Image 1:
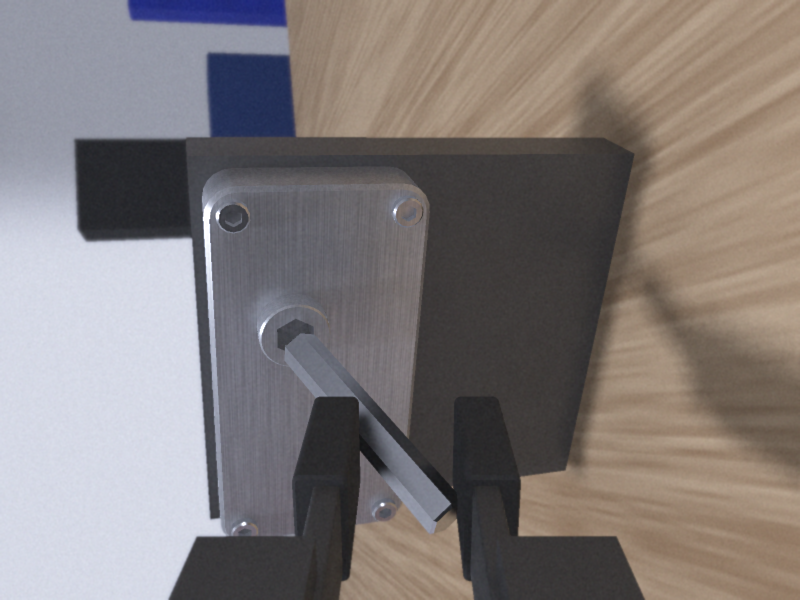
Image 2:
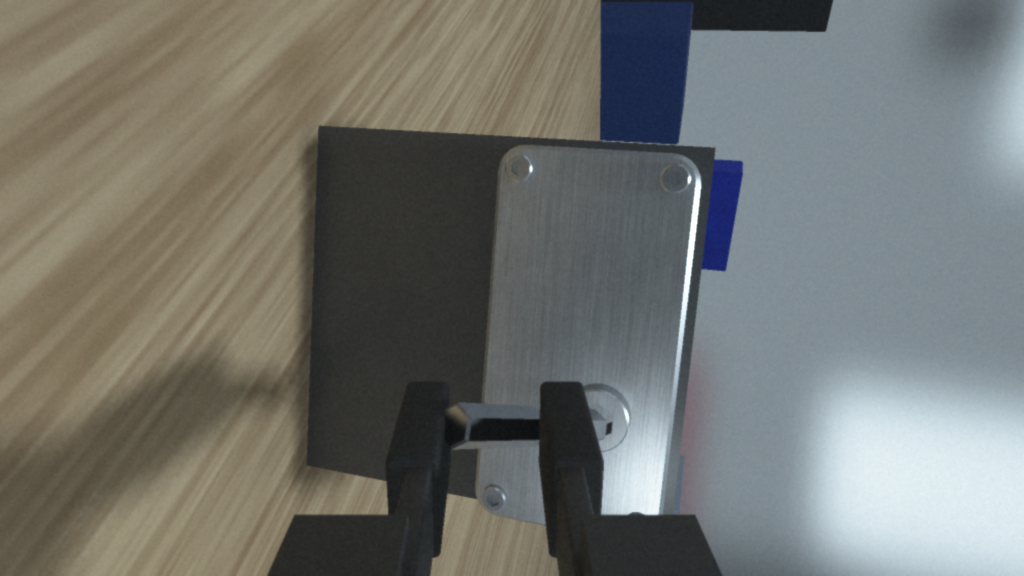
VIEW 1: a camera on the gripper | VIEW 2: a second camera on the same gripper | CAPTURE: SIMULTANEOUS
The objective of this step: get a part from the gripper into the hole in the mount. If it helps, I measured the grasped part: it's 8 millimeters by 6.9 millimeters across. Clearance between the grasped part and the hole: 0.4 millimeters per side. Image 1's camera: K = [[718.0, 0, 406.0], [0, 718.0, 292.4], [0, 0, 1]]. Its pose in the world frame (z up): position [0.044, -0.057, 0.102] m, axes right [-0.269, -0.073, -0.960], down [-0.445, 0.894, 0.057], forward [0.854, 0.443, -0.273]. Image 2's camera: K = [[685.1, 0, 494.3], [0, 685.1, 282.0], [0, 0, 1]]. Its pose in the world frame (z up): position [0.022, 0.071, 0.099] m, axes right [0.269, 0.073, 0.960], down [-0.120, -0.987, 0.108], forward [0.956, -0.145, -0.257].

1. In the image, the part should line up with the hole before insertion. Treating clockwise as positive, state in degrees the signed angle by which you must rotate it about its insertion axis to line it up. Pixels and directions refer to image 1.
+2.9°

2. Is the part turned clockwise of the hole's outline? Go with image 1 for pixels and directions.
No.
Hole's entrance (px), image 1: (295, 337)
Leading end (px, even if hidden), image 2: (593, 426)
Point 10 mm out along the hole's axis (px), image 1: (302, 362)
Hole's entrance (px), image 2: (595, 421)
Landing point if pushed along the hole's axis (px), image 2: (595, 421)
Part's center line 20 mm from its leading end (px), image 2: (543, 426)
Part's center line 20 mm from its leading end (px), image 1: (354, 411)
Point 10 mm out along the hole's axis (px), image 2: (589, 436)

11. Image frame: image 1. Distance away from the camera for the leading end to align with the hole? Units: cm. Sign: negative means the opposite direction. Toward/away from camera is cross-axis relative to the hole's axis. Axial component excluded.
0.00
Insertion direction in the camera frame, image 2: [0.27, -0.12, 0.96]
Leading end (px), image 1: (298, 346)
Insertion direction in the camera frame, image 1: [-0.27, -0.44, 0.85]
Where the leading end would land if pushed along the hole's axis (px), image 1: (295, 336)

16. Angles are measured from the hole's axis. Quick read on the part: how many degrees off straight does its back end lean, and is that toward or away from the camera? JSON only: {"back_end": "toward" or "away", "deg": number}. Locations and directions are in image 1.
{"back_end": "away", "deg": 19.9}

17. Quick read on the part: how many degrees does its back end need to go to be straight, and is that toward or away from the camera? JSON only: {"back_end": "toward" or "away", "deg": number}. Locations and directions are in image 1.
{"back_end": "toward", "deg": 19.9}

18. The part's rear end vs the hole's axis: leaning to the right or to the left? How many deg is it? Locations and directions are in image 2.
Left, 27.2°

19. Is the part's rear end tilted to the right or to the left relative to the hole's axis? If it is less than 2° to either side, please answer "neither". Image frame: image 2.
Left
